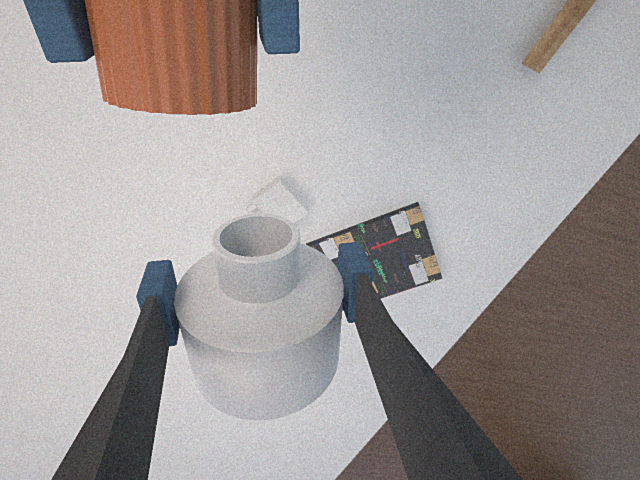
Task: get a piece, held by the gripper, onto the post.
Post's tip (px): (256, 234)
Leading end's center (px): (184, 99)
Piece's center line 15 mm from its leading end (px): (177, 20)
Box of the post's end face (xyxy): [213, 213, 298, 260]
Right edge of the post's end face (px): (297, 229)
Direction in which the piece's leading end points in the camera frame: [-0.09, 0.87, 0.48]
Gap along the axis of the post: 36 mm
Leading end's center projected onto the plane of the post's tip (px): (208, 237)
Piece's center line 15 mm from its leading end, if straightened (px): (169, 20)
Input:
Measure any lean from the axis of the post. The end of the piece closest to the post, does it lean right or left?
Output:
It leans left.
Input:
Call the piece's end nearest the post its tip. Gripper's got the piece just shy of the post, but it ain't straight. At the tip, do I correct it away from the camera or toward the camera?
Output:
Away
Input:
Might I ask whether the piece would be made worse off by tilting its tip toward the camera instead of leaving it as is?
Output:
Yes
